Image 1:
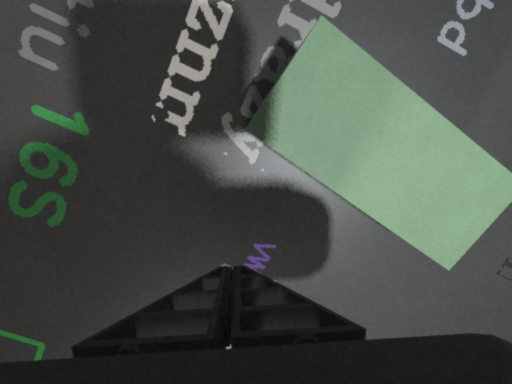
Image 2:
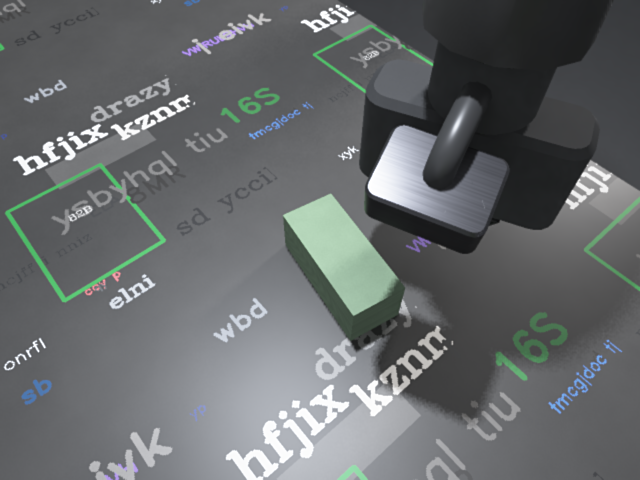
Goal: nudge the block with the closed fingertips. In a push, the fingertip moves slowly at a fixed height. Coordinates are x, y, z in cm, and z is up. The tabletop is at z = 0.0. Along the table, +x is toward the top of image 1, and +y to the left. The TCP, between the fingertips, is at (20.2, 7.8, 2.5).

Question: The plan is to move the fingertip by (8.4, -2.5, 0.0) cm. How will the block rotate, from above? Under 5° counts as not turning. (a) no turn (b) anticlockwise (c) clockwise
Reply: c

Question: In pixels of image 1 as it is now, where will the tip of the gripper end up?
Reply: (308, 39)

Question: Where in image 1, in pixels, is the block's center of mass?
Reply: (368, 153)
